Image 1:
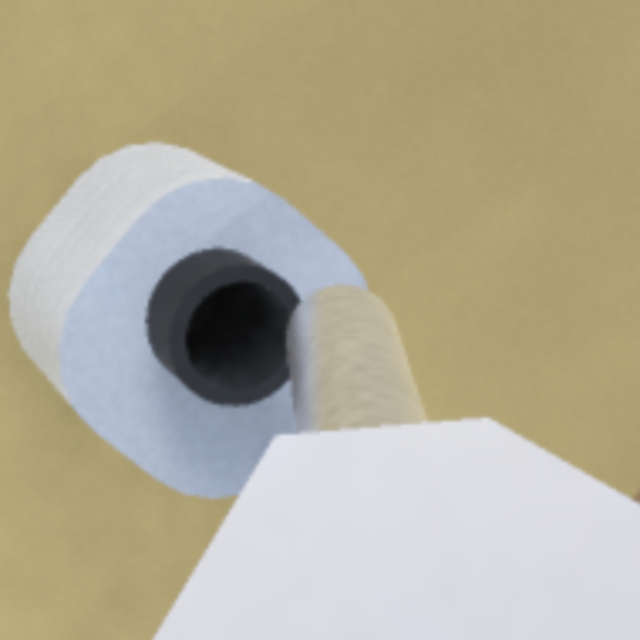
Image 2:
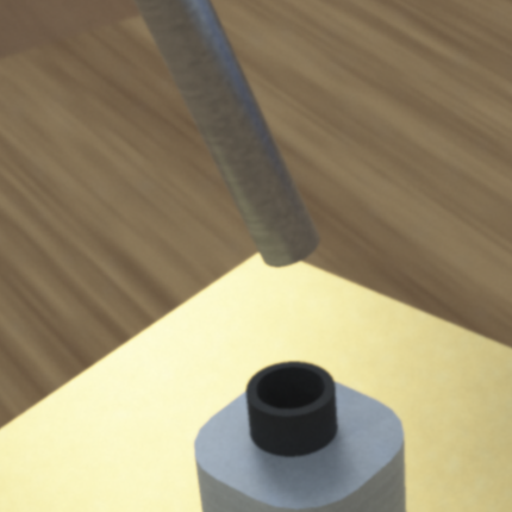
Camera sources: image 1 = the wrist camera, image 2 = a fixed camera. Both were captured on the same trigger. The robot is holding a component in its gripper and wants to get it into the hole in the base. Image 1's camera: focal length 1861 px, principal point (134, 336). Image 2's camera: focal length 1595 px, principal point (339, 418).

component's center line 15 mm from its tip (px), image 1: (353, 391)
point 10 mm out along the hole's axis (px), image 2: (285, 333)
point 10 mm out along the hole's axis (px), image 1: (275, 363)
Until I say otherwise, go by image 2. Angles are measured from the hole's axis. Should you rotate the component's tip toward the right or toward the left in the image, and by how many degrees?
Toward the left, 18.1°
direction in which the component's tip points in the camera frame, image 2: [0.35, 0.71, 0.61]
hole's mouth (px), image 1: (239, 336)
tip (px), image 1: (341, 338)
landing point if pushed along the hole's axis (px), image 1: (255, 283)
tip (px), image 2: (291, 247)
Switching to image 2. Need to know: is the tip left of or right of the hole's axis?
right
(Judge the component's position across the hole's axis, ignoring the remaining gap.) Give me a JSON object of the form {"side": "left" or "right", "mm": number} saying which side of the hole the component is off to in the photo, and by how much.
{"side": "right", "mm": 2}
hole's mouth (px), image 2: (290, 387)
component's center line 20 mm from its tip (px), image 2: (236, 134)
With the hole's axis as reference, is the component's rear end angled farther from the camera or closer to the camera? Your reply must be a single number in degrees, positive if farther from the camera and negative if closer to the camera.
-0.6
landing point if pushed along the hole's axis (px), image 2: (300, 367)
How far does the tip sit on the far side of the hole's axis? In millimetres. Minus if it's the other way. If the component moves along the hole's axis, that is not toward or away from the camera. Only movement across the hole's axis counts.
5
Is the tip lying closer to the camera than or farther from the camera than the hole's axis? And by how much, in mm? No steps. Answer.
5 mm farther
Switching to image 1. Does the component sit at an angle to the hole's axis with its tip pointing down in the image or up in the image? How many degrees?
1.2° up
